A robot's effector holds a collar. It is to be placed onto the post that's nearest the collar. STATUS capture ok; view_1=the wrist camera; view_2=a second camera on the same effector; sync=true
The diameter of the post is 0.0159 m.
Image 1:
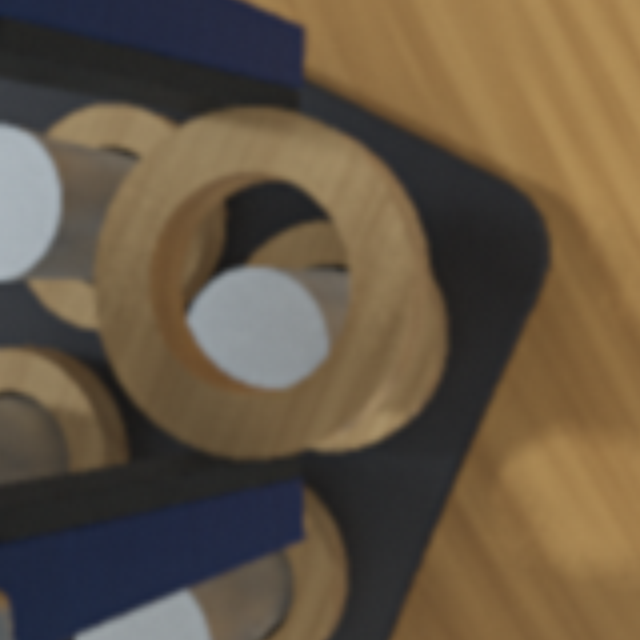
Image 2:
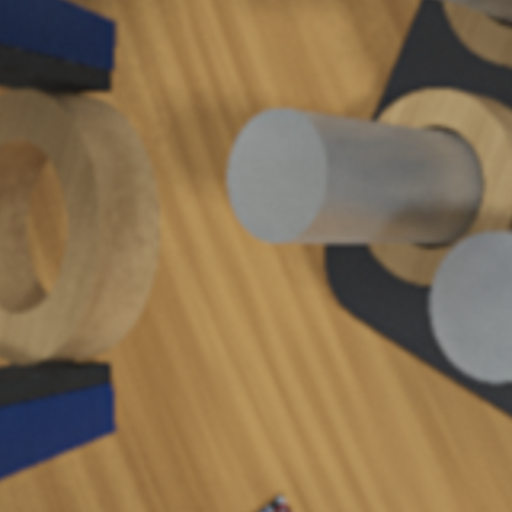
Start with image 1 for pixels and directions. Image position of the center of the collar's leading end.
(275, 283)

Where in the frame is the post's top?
(254, 347)

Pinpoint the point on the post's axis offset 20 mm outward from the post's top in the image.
(195, 355)

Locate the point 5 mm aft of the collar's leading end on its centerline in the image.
(260, 283)

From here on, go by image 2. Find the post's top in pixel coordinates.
(275, 175)

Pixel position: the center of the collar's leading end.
(75, 227)

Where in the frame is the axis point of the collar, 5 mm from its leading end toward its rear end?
(40, 226)

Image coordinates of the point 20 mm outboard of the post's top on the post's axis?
(156, 166)

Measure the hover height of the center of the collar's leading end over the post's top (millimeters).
23.9

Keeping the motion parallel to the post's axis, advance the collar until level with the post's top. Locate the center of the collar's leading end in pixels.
(221, 229)

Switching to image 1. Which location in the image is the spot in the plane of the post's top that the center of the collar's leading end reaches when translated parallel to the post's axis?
(335, 283)

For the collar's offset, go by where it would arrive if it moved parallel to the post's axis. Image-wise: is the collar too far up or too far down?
Too far up

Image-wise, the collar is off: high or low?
High

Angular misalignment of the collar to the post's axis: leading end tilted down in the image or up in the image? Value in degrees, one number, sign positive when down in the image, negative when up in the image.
0

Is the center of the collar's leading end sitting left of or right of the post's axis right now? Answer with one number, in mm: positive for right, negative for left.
8.8

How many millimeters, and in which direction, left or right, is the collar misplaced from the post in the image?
8.8 mm, right

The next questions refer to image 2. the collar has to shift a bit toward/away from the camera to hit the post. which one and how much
toward, 8.5 mm

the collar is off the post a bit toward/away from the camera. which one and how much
away, 8.5 mm
